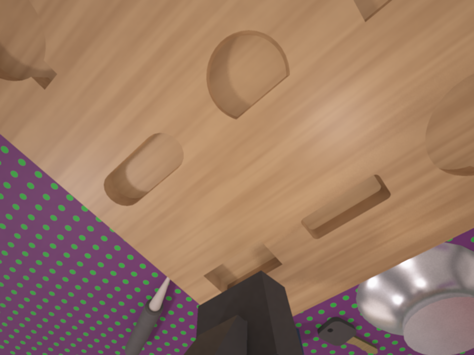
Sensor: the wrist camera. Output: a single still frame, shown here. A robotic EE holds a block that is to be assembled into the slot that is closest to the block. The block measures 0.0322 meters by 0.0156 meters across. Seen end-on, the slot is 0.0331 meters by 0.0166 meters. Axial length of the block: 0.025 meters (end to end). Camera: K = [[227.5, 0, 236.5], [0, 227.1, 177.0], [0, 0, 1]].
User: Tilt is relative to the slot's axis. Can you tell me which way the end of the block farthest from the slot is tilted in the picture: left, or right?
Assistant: Right
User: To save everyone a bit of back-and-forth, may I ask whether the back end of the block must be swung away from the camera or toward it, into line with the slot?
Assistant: Toward
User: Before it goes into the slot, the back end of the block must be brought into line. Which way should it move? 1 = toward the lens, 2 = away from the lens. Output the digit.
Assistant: 1
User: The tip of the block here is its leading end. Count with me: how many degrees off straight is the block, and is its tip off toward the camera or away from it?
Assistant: 11 degrees, toward the camera.
